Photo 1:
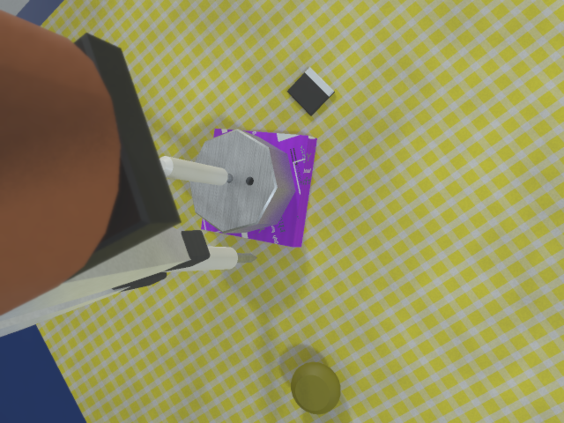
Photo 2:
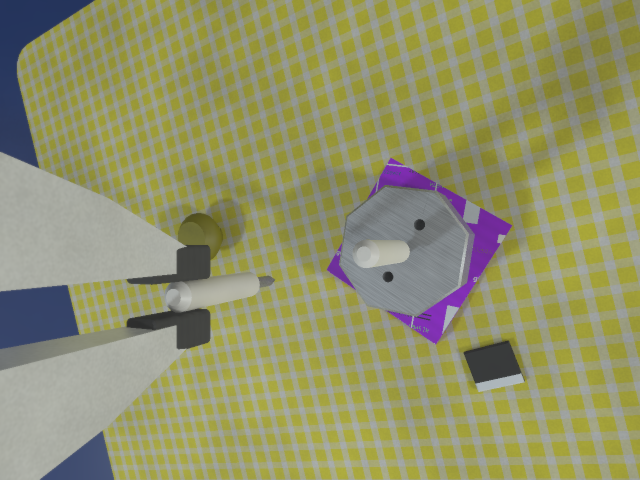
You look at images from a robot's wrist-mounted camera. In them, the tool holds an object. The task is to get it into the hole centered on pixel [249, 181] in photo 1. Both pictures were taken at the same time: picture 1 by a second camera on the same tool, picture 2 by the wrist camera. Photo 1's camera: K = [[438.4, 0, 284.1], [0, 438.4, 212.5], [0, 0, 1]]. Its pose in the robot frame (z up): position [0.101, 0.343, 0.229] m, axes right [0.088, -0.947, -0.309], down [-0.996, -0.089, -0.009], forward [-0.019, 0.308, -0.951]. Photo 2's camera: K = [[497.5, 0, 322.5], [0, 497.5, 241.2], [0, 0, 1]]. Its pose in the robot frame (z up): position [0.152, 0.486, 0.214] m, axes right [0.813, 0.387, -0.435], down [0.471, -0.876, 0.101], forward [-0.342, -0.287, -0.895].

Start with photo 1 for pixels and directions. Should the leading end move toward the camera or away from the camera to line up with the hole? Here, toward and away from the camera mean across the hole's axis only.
away
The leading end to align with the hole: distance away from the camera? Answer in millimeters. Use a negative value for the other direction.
17.1
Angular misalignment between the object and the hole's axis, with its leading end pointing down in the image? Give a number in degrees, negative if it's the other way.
3
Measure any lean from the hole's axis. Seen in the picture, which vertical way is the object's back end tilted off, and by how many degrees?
Up, 3°
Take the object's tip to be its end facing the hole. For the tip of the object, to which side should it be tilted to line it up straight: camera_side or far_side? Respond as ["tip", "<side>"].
["tip", "far_side"]
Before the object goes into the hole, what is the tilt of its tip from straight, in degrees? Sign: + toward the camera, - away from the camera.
+2°
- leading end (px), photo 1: (256, 257)
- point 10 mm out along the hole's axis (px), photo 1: (239, 179)
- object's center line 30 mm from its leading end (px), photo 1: (216, 258)
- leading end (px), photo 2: (274, 279)
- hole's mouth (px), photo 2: (387, 276)
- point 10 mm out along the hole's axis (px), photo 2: (381, 278)
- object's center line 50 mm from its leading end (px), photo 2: (204, 292)
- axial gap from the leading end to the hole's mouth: 21.7 mm
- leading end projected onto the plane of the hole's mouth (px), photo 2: (298, 276)
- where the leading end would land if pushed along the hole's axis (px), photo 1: (278, 254)
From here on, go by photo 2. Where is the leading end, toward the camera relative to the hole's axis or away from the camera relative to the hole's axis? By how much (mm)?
away, 38.5 mm
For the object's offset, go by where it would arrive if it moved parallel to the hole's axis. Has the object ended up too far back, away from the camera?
Yes
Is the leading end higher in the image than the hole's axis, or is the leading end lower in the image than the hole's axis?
higher
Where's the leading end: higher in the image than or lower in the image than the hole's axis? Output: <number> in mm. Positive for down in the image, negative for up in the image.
-7.0
